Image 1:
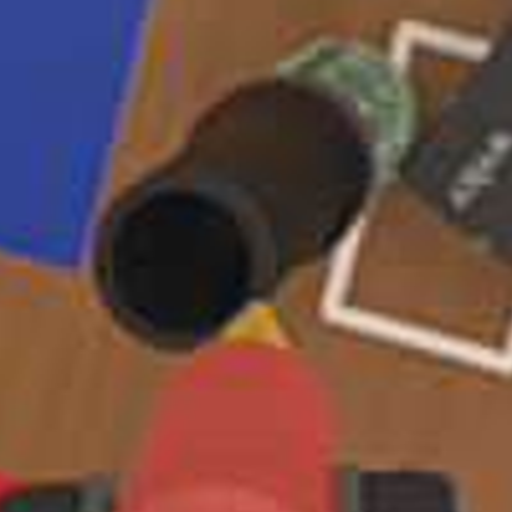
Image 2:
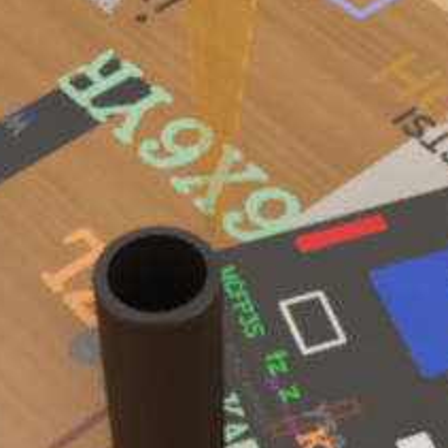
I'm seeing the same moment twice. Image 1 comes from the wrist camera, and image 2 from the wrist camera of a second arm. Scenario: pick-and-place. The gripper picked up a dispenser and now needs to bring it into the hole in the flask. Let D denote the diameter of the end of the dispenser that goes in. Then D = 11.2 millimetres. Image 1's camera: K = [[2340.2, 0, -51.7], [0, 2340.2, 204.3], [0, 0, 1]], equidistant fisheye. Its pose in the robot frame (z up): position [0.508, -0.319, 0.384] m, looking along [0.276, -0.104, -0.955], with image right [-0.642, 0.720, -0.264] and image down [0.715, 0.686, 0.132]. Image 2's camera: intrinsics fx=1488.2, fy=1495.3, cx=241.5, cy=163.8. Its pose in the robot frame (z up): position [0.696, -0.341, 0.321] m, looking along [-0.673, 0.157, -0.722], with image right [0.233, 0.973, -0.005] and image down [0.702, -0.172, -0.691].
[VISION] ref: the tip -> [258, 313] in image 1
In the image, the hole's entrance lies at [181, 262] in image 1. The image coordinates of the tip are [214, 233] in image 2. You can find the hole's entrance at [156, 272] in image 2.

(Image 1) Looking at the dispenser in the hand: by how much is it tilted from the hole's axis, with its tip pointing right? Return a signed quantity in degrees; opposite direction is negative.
-6
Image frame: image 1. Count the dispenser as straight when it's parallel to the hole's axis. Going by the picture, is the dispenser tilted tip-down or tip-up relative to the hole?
tip-down
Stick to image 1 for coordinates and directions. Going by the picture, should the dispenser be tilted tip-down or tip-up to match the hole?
tip-up
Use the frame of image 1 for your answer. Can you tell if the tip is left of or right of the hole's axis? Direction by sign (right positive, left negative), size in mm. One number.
+8.3
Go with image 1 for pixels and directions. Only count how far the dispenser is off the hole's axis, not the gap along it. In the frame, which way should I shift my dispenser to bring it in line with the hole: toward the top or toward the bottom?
top
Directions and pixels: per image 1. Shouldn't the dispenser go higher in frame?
Yes
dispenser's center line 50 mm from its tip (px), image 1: [243, 410]
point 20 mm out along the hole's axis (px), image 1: [144, 296]
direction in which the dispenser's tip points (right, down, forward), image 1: [0.15, -0.10, 0.98]
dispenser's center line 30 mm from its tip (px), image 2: [218, 62]
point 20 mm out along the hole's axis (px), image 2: [149, 176]
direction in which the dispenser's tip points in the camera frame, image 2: [-0.03, 0.77, 0.64]
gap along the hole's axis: 3.4 mm
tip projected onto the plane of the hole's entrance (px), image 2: [214, 249]
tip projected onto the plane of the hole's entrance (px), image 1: [263, 307]
